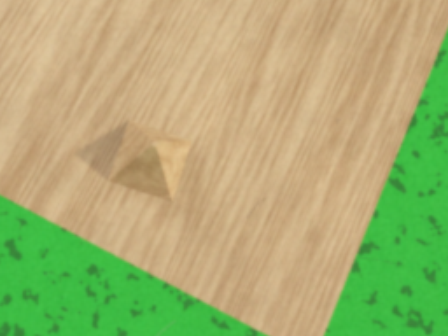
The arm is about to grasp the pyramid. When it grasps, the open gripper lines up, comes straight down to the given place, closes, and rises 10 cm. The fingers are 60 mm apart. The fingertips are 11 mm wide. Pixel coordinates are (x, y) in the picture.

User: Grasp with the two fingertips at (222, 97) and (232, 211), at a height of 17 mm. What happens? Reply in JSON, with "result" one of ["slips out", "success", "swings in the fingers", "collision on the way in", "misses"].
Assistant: {"result": "misses"}
